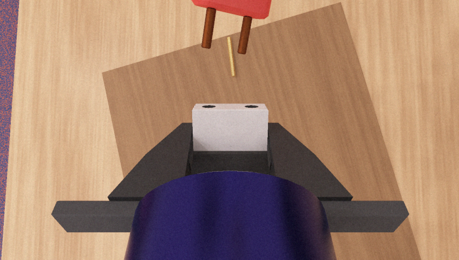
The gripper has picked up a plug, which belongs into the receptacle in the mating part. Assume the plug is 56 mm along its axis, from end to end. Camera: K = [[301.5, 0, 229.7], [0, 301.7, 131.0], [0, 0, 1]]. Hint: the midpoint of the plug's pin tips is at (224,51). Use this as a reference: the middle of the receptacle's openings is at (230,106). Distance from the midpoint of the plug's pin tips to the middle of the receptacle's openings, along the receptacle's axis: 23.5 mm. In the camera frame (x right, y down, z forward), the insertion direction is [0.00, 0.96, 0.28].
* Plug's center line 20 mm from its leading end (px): (231,6)
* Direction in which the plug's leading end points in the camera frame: [-0.17, 0.94, 0.29]
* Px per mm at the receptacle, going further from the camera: 0.4
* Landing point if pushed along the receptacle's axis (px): (224,99)
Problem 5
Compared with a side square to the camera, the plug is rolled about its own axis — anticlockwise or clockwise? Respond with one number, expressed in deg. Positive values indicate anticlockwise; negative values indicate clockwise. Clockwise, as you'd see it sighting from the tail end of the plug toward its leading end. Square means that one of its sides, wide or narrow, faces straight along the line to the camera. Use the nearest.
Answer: 26
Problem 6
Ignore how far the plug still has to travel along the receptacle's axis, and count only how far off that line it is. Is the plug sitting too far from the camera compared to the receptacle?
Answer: Yes
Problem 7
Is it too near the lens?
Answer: No
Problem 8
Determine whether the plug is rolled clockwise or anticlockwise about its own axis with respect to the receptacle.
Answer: Anticlockwise
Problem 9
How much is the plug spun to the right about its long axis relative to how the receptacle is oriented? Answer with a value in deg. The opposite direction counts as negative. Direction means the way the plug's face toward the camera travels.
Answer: 26
